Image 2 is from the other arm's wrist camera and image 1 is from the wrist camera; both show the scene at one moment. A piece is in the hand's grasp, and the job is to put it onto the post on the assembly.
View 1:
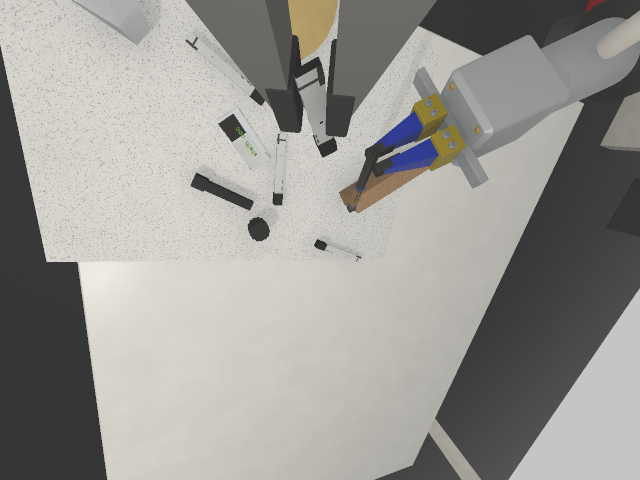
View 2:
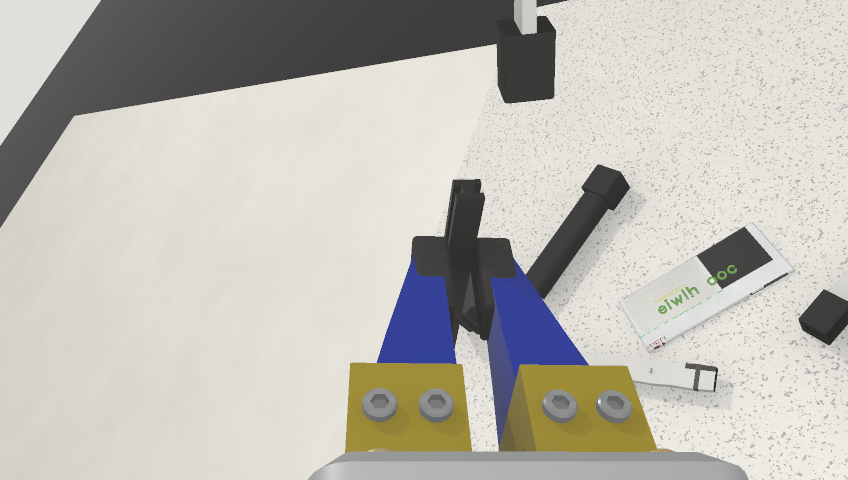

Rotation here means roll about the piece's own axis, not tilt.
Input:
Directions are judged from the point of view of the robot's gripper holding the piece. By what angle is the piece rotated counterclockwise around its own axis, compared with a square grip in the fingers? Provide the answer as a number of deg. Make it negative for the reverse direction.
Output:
31
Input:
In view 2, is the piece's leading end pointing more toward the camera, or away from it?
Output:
away
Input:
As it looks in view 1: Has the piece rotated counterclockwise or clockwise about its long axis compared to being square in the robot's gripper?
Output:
counterclockwise
